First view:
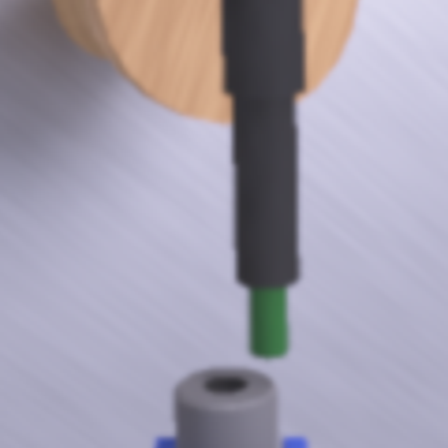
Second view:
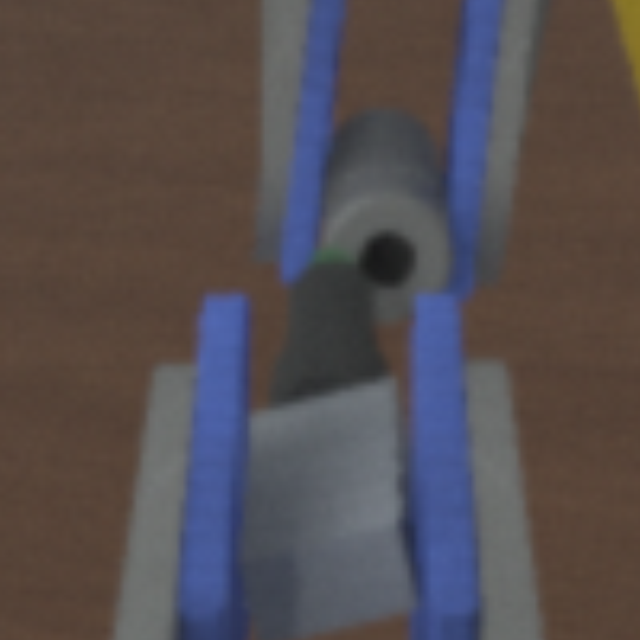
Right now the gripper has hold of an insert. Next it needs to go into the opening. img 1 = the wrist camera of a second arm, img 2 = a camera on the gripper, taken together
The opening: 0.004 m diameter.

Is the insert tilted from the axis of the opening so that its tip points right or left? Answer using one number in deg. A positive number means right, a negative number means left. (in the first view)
0.0
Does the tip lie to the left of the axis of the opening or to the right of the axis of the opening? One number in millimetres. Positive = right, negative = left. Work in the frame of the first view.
+4
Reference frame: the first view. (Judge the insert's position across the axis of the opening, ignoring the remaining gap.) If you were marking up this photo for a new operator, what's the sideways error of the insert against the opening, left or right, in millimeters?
Right, 4 mm
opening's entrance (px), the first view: (225, 384)
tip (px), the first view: (268, 352)
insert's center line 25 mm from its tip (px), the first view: (263, 73)
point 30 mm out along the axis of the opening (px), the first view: (217, 49)
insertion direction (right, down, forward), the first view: [0.01, 0.98, 0.18]
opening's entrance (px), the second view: (387, 259)
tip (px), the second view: (331, 271)
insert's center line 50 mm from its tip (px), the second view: (329, 552)
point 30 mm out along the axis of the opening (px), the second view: (396, 403)
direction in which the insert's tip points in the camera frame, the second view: [-0.06, -0.04, 1.00]
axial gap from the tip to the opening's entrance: 3 mm
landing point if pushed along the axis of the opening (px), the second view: (331, 260)
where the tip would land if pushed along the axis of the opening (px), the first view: (269, 381)
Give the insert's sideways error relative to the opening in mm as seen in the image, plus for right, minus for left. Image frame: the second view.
-4 mm
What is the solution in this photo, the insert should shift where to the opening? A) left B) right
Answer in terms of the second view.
B
